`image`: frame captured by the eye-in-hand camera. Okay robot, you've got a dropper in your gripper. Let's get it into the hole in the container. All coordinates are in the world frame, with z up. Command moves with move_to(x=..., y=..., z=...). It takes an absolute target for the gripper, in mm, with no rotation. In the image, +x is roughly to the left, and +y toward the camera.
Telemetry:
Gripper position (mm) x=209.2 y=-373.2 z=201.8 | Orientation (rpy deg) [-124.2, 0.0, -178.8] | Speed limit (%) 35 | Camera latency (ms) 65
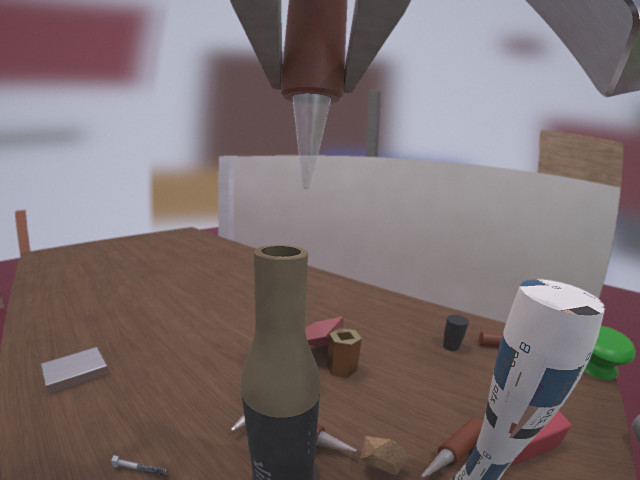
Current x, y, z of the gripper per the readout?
x=209.2 y=-373.2 z=201.8
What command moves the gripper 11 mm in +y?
move_to(x=209.2, y=-362.2, z=201.8)
